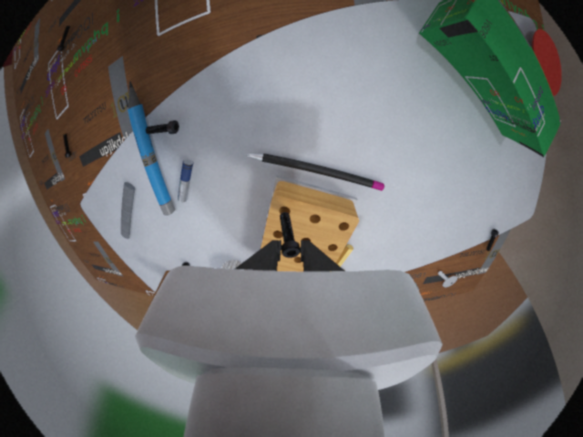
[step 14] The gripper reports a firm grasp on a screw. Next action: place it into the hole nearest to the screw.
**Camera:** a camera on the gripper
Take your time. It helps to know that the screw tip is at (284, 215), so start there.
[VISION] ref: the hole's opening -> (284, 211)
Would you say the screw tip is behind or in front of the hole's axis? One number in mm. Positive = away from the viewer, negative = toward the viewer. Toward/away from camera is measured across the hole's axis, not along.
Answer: -0.2

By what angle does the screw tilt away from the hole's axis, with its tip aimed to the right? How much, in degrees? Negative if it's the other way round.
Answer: -15

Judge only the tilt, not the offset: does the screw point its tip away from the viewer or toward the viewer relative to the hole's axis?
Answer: Toward

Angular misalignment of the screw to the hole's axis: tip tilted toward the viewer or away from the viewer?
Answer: Toward

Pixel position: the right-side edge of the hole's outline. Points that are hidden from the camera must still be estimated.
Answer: (290, 212)

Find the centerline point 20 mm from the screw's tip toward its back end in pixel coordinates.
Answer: (288, 236)

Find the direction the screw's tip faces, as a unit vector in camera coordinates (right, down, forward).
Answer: [-0.16, -0.71, 0.69]

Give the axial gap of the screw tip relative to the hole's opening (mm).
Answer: 6.1 mm

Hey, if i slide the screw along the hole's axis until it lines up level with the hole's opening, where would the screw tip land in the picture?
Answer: (285, 211)
